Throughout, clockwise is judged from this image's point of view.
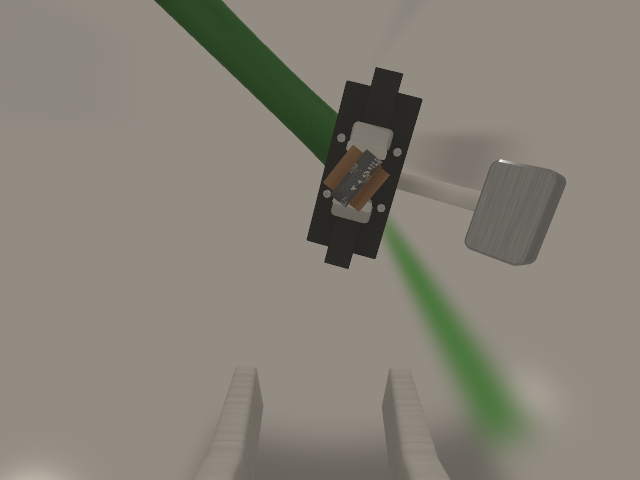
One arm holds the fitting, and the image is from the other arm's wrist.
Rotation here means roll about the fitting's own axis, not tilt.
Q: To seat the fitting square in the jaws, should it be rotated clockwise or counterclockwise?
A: Counterclockwise

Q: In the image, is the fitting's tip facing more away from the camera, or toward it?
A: Toward

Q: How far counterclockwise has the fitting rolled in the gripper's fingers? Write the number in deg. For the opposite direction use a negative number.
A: -24.4
